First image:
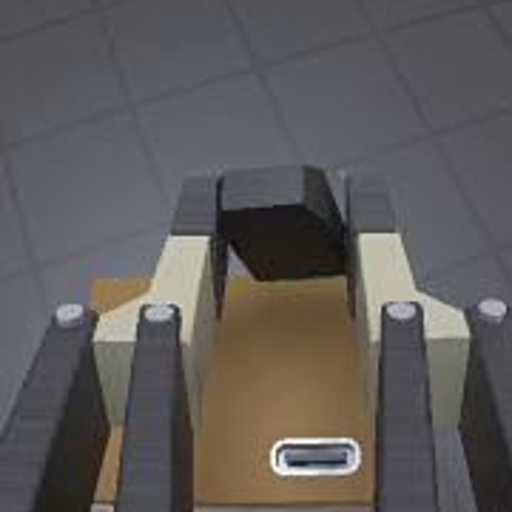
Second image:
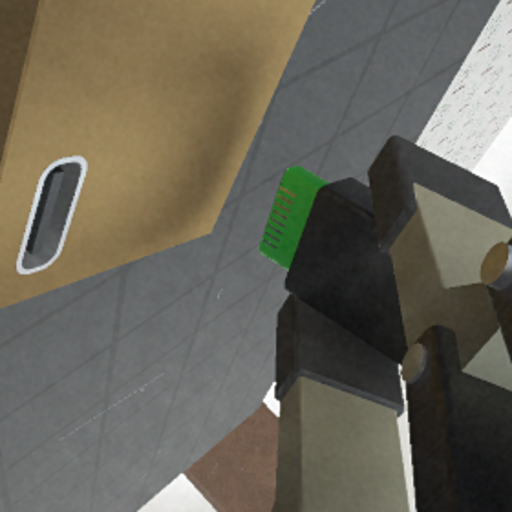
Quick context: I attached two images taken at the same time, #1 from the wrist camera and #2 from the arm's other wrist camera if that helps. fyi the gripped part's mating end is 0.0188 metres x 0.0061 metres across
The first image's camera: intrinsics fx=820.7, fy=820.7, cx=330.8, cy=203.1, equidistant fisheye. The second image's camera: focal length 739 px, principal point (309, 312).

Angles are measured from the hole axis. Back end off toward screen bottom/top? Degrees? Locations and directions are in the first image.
Toward screen bottom, 2°

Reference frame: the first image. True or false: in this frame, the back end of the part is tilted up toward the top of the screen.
False

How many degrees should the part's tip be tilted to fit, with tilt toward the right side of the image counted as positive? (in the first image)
-8°

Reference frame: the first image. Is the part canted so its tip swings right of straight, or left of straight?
Right

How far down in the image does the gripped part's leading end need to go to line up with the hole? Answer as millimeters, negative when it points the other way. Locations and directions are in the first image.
44.1
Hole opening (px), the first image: (315, 456)
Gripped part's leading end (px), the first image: (308, 268)
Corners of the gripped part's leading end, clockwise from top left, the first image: (271, 260), (346, 254), (347, 277), (271, 283)
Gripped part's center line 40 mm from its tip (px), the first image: (270, 201)
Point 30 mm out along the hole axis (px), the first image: (309, 435)
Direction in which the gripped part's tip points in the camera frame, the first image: [0.16, 0.41, 0.90]
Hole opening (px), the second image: (51, 217)
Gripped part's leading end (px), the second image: (278, 209)
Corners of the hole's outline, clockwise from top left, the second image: (47, 166), (85, 159), (53, 261), (18, 273)
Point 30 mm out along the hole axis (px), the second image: (194, 344)
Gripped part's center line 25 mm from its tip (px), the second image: (385, 275)
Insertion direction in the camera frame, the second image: [-0.75, -0.62, 0.24]
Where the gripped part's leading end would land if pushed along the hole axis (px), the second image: (228, 170)
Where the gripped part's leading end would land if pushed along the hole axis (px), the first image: (311, 287)

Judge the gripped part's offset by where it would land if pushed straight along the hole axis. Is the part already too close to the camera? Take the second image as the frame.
No
